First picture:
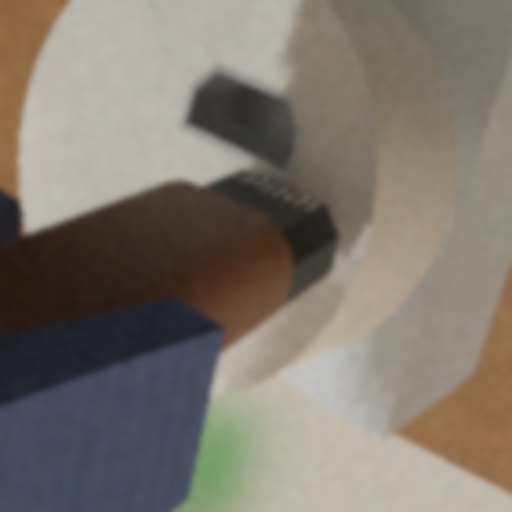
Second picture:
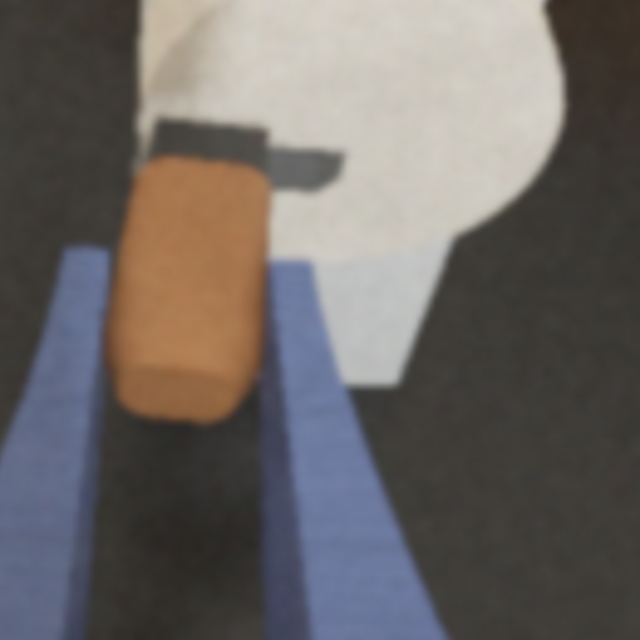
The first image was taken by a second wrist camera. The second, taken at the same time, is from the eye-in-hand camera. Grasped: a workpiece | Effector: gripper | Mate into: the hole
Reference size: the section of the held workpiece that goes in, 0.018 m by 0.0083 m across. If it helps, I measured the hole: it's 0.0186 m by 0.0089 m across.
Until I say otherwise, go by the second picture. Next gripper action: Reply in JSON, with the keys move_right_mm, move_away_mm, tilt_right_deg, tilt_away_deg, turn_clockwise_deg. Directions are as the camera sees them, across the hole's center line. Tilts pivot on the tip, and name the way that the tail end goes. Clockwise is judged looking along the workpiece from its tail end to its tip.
{"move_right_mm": 11.2, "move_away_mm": 10.3, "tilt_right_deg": 4, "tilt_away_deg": 10, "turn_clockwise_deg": 1}
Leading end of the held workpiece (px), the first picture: (279, 214)
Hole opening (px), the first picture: (242, 116)
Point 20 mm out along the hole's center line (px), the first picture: (142, 113)
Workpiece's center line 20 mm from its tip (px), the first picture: (180, 266)
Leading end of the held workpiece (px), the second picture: (211, 142)
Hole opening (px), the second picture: (280, 169)
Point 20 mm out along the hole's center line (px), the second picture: (284, 263)
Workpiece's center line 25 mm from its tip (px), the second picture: (196, 245)
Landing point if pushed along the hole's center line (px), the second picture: (211, 126)
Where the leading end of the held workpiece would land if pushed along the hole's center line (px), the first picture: (293, 212)
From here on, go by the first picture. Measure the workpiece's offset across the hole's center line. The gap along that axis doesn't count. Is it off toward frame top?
No
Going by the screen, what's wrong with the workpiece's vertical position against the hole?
It's low
